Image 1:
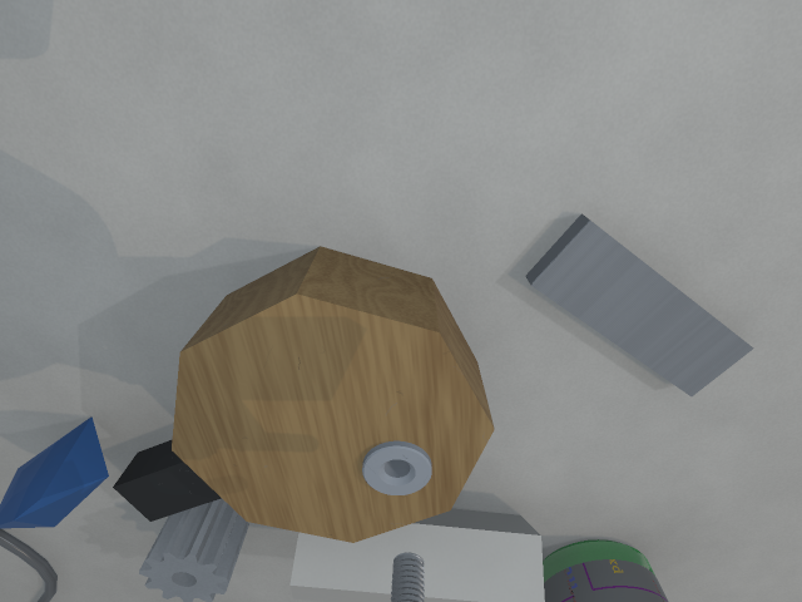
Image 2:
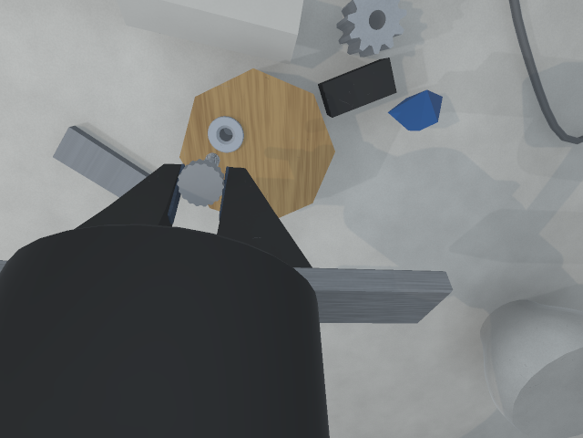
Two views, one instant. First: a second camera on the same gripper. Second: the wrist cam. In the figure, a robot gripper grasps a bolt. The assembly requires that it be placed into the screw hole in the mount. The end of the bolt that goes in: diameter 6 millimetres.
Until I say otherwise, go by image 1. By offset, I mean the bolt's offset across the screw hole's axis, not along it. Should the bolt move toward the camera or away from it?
away
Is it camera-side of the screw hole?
Yes.
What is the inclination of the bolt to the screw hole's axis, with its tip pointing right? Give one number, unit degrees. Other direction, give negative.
2
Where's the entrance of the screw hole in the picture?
(397, 472)
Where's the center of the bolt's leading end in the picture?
(408, 561)
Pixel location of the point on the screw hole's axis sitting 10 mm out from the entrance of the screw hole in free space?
(396, 508)
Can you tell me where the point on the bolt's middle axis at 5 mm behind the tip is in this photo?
(407, 589)
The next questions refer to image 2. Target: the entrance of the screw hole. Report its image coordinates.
(225, 135)
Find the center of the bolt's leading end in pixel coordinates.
(212, 159)
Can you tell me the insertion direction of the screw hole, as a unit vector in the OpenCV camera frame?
[-0.08, -0.40, 0.91]
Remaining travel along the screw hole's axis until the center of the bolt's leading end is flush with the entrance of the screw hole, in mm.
25.8 mm
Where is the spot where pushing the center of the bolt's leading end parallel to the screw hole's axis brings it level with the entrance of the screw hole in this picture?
(220, 147)
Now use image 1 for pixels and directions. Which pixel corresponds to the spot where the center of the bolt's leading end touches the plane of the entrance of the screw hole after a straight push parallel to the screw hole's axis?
(408, 454)
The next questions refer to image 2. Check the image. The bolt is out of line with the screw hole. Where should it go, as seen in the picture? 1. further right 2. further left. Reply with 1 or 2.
1
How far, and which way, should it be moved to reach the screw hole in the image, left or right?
3.1 mm right
